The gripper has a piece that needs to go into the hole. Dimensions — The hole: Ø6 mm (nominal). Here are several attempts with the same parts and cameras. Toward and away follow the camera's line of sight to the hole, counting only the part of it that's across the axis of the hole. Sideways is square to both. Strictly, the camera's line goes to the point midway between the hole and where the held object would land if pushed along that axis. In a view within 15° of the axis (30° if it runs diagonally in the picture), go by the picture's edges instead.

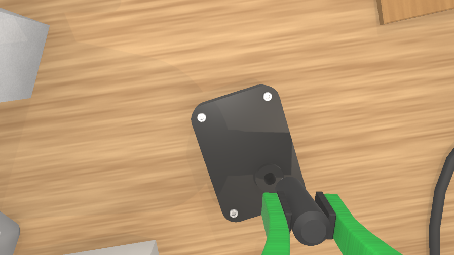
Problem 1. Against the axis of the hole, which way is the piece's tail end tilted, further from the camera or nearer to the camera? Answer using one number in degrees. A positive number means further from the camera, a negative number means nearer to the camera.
0.0
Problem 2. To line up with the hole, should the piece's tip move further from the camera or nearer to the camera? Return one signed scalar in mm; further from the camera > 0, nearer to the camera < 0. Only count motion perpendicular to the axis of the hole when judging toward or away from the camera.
0
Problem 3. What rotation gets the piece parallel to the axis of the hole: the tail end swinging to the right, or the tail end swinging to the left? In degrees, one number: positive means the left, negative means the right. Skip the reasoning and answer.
0.0

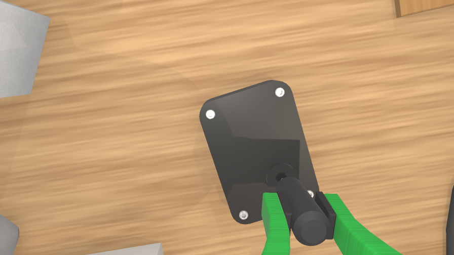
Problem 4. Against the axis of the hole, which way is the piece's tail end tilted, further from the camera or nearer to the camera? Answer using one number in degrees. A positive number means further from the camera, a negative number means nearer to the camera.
0.0
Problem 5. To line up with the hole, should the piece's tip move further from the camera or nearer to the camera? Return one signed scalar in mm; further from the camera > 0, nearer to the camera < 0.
0
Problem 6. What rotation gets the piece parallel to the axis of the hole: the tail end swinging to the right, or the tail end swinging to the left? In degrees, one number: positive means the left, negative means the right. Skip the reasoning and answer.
0.0
